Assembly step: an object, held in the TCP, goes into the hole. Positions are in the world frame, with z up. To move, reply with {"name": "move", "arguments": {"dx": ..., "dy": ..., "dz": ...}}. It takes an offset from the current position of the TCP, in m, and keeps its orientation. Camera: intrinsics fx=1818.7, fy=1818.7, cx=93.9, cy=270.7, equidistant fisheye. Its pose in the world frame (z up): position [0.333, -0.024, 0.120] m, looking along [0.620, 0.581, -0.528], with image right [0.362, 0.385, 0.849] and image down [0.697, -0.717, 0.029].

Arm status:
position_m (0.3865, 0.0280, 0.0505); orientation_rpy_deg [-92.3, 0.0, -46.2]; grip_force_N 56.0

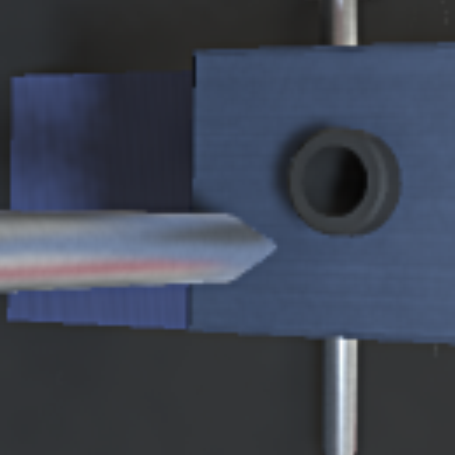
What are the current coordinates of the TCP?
(0.3865, 0.0280, 0.0505)

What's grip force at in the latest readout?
56.0 N
